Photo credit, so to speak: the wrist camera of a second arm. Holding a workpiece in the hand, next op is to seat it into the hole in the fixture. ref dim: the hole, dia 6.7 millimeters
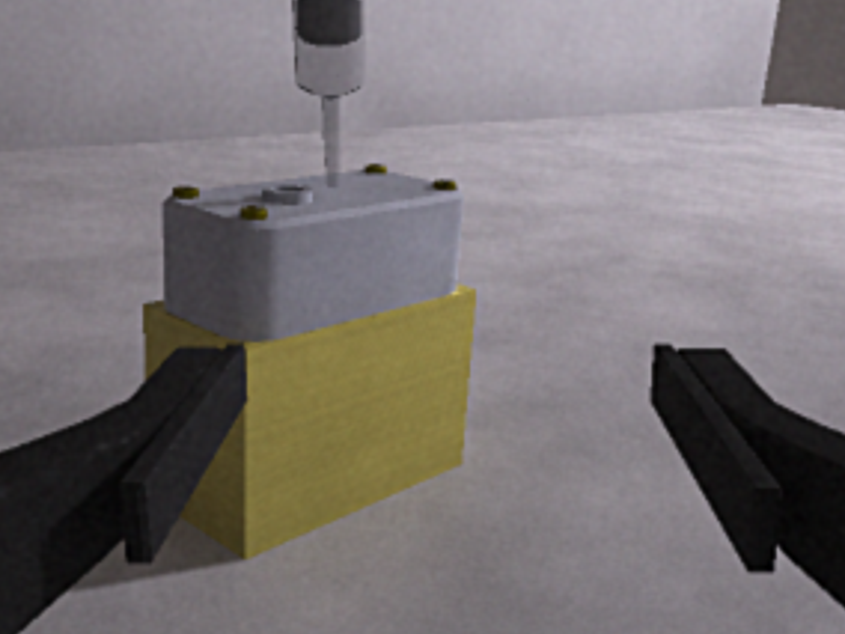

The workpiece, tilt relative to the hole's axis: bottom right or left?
right
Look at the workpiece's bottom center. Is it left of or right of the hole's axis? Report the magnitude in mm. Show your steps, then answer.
Bottom at (333, 183), hole at (287, 188)
Gap along the axis ≈ 0.7 mm
Pushed straight in, it lands at (333, 186)
Its miss has a component of 45.4 px right
Scale that way ≈ 4.9 px/mm
Offset = 45.4 / 4.9 = 9.3 mm
Answer: right, 9.3 mm
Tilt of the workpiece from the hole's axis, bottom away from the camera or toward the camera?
away
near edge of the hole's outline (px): (287, 192)
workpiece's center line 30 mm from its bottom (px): (329, 44)
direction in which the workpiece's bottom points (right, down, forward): [-0.01, 0.77, 0.63]
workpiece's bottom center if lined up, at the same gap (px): (287, 185)
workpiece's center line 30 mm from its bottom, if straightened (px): (338, 32)
